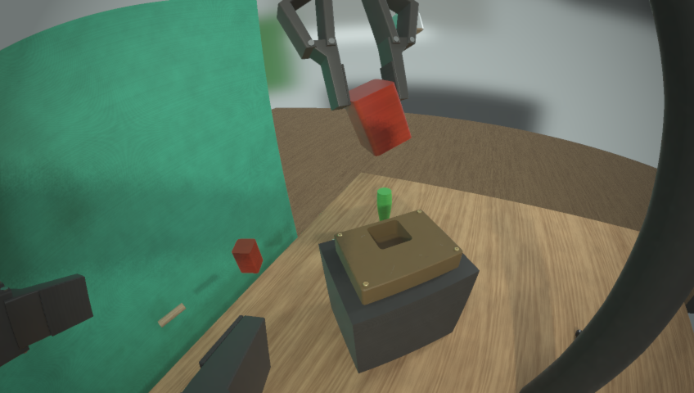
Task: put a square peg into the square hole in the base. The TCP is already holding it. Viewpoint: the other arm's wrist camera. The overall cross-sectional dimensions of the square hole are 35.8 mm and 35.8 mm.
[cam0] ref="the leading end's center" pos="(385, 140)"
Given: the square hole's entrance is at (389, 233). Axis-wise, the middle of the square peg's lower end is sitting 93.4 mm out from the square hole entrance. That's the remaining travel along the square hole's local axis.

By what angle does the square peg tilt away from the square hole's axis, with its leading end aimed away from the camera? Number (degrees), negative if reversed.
8
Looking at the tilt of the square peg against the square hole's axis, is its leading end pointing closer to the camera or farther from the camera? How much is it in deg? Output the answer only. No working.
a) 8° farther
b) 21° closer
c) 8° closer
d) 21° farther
a
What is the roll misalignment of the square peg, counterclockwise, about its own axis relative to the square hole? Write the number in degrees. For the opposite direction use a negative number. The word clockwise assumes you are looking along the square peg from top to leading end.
0
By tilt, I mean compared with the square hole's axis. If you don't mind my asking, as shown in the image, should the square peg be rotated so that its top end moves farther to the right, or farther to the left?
Its top end should move 17° farther to the right.
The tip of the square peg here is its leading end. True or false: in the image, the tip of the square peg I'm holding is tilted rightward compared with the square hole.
True
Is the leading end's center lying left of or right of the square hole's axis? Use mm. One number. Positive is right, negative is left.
-4.5
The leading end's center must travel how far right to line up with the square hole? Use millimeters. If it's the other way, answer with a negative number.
4.5
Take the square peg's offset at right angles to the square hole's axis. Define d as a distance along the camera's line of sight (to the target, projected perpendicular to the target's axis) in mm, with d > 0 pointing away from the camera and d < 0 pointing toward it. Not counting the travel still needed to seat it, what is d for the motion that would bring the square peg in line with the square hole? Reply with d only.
-9.7
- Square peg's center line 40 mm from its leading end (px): (369, 97)
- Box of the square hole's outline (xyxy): [365, 219, 413, 250]
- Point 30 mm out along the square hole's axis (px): (390, 209)
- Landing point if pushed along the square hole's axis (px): (384, 227)
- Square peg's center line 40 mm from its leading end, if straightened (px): (384, 93)
